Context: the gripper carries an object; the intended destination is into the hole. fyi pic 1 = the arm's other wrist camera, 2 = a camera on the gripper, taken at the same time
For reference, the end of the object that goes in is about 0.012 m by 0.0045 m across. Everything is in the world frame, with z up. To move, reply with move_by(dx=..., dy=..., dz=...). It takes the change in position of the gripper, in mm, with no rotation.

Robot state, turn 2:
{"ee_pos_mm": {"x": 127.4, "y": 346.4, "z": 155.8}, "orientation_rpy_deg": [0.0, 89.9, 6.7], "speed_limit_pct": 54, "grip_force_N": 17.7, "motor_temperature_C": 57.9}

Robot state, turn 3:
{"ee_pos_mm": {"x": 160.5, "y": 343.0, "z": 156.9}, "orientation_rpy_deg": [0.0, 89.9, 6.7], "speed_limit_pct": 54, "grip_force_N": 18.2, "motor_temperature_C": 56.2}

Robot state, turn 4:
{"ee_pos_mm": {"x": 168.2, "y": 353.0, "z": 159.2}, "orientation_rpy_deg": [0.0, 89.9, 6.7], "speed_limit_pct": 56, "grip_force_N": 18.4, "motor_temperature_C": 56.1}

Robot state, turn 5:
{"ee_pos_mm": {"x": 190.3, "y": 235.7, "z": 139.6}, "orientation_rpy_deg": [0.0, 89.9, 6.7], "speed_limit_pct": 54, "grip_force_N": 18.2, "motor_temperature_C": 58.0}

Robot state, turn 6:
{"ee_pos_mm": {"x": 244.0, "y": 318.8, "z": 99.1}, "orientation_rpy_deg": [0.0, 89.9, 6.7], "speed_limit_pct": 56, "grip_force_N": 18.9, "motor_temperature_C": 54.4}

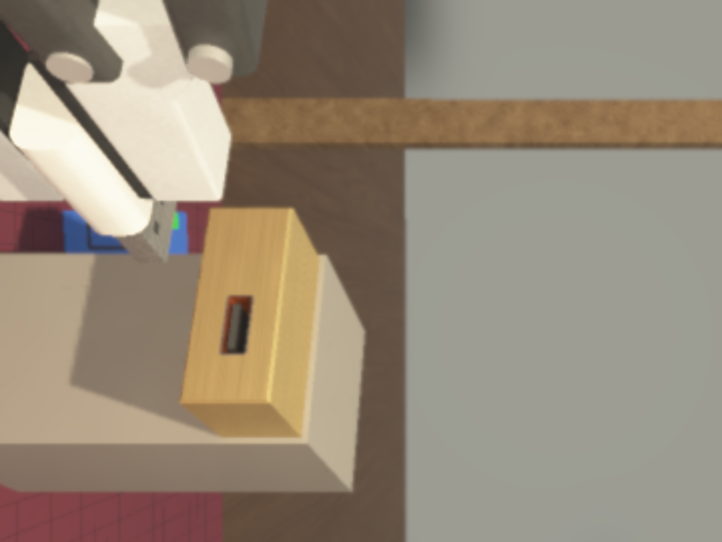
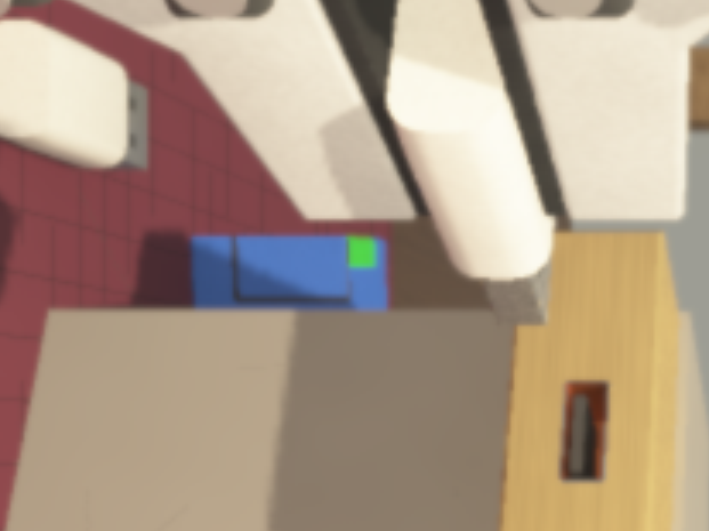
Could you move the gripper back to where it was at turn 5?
move_by(dx=-53.7, dy=-83.1, dz=40.5)
